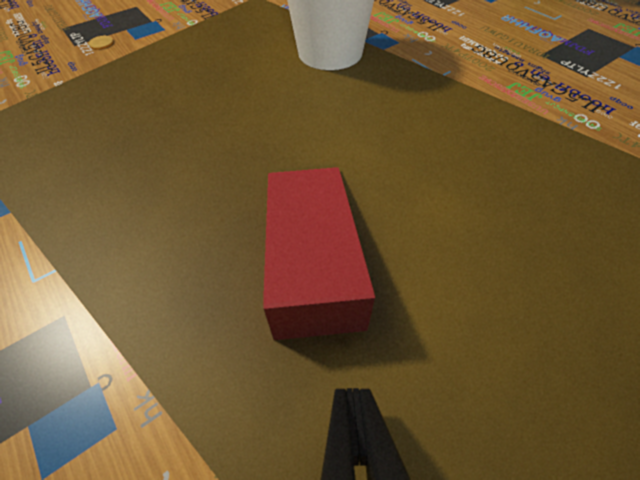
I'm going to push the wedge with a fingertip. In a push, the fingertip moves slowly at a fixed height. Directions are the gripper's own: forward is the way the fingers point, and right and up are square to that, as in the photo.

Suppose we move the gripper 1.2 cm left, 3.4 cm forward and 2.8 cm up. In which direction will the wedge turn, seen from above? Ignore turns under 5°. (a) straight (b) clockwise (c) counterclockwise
a

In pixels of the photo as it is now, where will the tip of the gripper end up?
[323, 293]

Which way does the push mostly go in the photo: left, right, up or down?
up

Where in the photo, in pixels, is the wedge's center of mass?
[312, 253]

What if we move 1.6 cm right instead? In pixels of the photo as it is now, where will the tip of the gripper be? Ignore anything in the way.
[392, 392]
